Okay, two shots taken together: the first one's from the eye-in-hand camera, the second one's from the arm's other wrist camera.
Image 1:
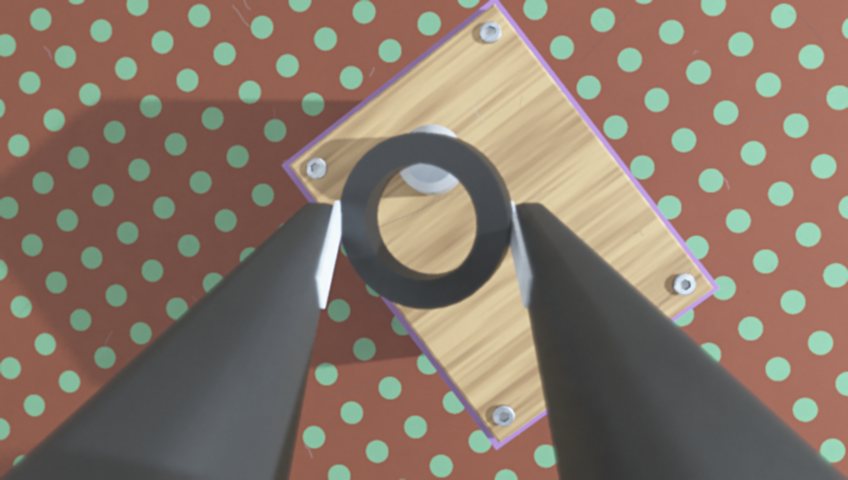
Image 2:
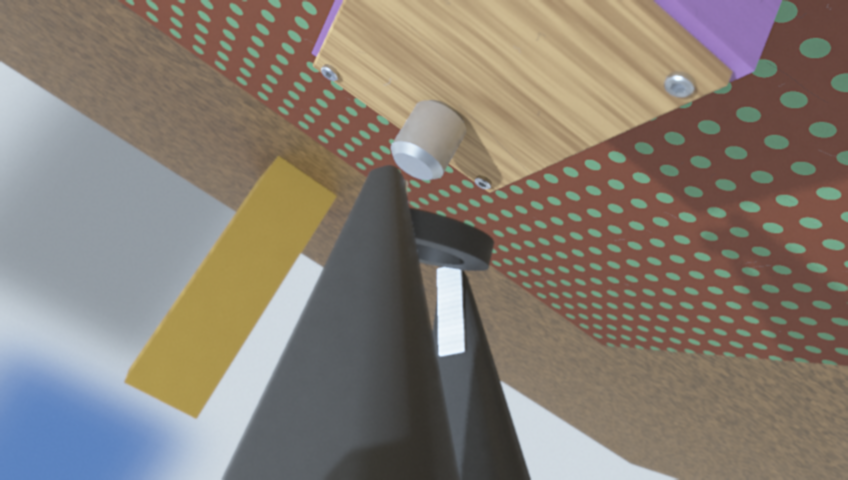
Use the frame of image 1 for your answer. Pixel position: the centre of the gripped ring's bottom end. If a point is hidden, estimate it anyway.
(429, 218)

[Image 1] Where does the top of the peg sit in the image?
(430, 157)

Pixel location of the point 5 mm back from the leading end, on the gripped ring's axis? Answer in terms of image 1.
(421, 222)

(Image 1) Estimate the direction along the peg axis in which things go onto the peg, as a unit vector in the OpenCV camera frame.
[0.07, -0.02, 1.00]

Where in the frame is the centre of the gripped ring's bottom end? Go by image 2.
(425, 226)

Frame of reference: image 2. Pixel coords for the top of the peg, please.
(413, 166)

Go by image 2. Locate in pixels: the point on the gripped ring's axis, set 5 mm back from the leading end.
(420, 246)

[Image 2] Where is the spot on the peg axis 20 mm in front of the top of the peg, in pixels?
(376, 229)

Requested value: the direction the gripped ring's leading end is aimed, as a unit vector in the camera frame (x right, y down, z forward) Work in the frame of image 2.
[0.24, -0.96, 0.18]

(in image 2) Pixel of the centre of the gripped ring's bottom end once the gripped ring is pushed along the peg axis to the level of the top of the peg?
(455, 172)

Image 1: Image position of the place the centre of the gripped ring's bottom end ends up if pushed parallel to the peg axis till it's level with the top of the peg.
(433, 219)

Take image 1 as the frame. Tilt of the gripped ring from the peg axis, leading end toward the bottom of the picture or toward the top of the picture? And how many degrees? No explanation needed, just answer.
up, 7°

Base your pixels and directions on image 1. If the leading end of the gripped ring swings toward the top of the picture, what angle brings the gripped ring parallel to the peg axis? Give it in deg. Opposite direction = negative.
-7

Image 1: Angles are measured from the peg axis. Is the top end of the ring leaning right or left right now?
Left

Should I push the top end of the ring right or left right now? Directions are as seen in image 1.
Right

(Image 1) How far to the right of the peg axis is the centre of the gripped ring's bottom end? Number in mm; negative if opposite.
0.8

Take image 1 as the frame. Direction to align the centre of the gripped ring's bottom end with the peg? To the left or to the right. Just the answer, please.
left

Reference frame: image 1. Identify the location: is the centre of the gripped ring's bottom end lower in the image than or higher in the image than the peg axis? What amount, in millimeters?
lower, 14.0 mm

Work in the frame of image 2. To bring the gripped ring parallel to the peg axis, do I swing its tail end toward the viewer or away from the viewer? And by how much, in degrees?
toward, 7°

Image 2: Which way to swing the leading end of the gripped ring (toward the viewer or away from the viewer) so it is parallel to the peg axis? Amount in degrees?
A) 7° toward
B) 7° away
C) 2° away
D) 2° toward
B
